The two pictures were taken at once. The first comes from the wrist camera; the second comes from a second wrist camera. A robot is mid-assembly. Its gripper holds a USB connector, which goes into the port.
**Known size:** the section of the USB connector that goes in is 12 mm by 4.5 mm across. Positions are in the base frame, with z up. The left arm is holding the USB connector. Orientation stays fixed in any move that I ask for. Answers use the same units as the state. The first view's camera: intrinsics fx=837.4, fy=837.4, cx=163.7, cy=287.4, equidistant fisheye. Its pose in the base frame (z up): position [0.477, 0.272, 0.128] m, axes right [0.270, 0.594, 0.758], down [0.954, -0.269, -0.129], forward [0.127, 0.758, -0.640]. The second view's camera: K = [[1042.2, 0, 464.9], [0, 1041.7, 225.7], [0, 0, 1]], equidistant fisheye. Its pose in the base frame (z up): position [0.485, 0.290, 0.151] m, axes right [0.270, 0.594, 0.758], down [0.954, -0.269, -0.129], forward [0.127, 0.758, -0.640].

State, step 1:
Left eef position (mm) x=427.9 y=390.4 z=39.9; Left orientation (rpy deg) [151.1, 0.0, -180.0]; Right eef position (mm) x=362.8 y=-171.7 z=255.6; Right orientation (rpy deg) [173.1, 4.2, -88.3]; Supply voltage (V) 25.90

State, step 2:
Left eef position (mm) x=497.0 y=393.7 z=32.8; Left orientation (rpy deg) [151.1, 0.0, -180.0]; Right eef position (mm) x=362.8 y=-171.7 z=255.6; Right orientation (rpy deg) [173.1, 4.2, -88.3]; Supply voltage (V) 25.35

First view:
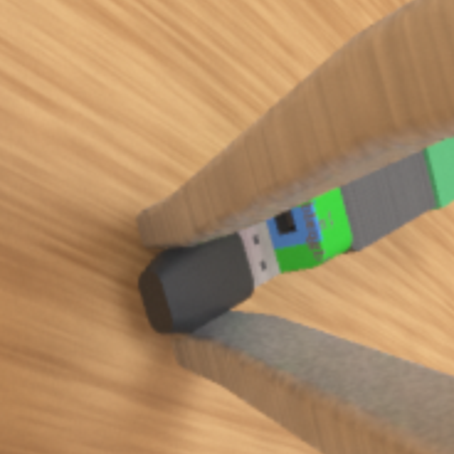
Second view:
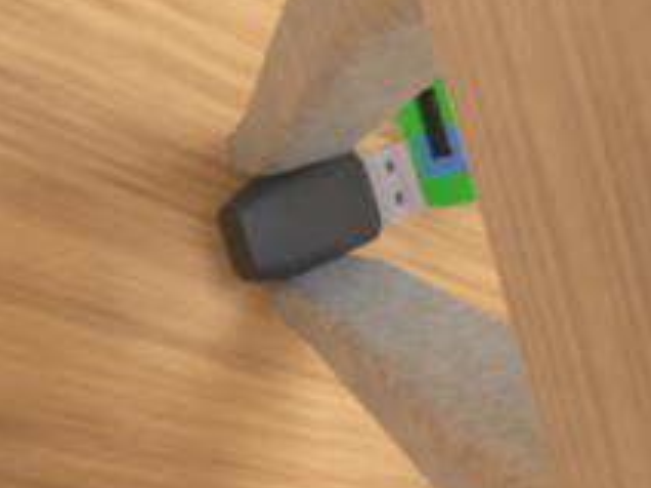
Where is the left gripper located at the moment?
x=497.0 y=393.7 z=32.8

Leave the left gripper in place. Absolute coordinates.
x=497.0 y=393.7 z=32.8

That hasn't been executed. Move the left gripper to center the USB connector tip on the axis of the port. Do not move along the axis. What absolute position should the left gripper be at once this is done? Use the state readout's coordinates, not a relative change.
x=490.1 y=393.7 z=33.9

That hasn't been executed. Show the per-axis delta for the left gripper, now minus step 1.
x=69.1 y=3.3 z=-7.1
